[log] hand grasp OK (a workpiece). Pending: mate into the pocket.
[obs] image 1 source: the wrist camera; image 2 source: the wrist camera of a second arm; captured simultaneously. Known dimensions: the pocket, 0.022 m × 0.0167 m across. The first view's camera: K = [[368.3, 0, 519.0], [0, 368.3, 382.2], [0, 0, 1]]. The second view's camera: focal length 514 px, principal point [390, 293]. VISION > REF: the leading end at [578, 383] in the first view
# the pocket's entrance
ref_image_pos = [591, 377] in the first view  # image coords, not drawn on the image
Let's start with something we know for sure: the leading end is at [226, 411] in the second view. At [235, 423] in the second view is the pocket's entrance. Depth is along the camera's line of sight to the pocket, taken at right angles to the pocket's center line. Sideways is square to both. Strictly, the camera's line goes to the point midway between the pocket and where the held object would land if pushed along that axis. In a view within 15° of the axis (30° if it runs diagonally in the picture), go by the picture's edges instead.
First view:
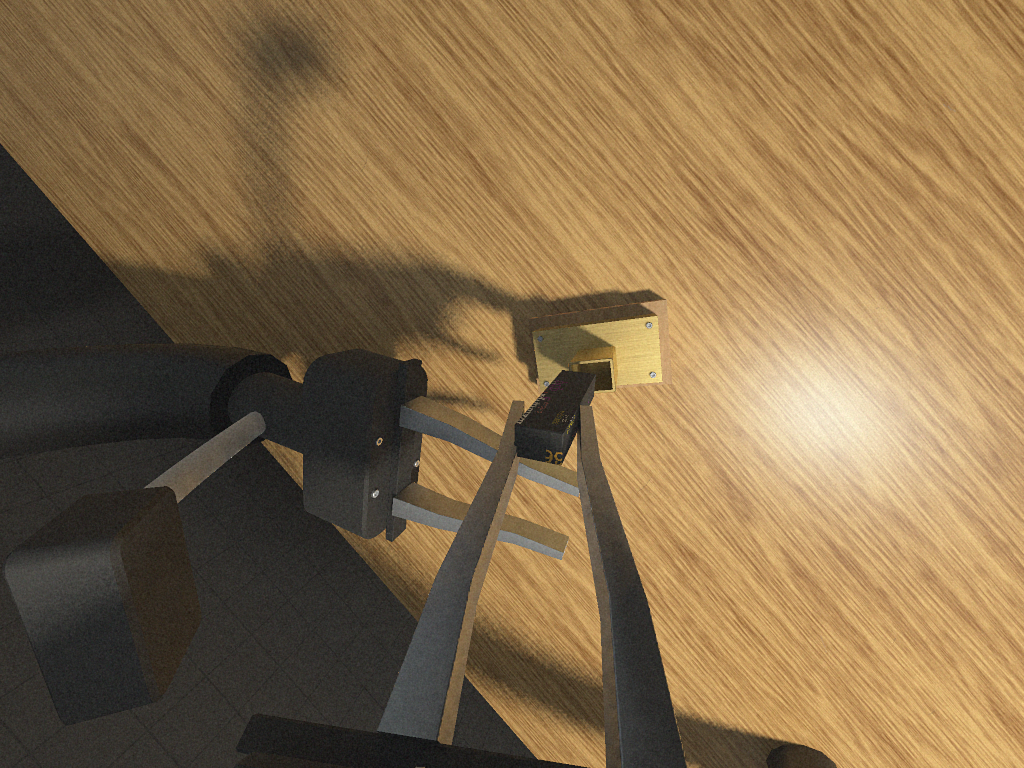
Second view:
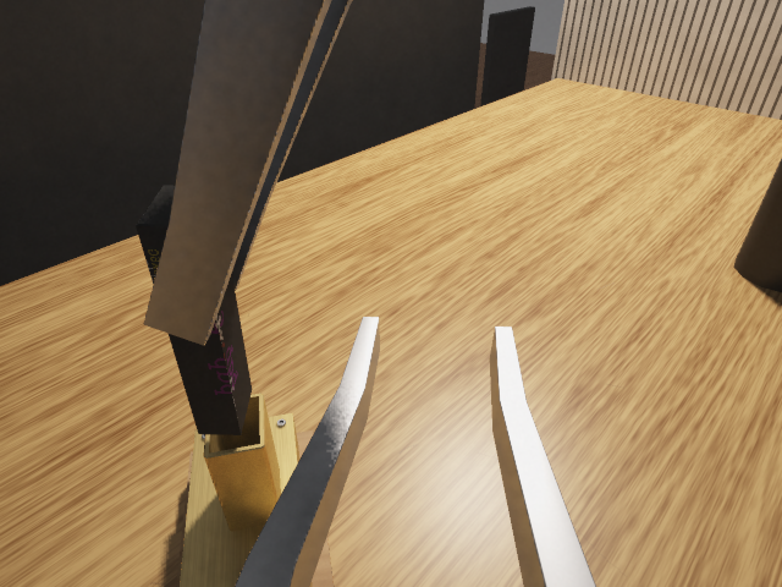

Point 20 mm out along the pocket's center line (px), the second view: [224, 382]
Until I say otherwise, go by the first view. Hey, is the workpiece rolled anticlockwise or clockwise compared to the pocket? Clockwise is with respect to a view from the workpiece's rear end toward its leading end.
Clockwise
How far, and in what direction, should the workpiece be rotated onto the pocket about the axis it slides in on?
12 degrees counterclockwise
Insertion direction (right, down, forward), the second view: [0.00, 0.81, 0.59]
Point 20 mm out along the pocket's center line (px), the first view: [588, 385]
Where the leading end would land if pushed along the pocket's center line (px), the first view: [581, 377]
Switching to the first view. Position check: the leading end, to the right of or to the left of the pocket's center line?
Left
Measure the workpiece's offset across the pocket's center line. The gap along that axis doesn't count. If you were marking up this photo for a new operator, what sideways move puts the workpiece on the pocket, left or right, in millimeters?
Right, 6.2 mm
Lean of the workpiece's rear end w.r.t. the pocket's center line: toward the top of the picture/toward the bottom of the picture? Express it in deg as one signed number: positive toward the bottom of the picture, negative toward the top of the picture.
3
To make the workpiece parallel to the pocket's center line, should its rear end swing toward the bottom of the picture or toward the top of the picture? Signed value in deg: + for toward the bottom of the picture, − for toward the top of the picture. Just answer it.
-3
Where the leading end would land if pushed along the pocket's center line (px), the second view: [234, 437]
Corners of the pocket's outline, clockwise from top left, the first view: [571, 364], [610, 361], [612, 389], [574, 392]
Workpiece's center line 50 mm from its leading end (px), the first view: [555, 417]
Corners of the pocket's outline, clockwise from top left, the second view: [212, 403], [258, 396], [260, 443], [208, 453]
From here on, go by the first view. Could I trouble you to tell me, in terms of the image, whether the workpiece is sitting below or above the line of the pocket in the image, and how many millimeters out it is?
Below, 0.7 mm
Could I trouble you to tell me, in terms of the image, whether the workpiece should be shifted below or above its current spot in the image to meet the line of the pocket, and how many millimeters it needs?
Above, 0.7 mm
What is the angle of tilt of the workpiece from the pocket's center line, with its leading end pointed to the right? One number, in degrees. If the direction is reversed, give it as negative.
4
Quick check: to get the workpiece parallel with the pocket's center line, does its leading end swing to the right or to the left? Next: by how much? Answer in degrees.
Left, 4 degrees
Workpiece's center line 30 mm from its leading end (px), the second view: [211, 346]
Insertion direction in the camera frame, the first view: [0.27, -0.24, 0.93]
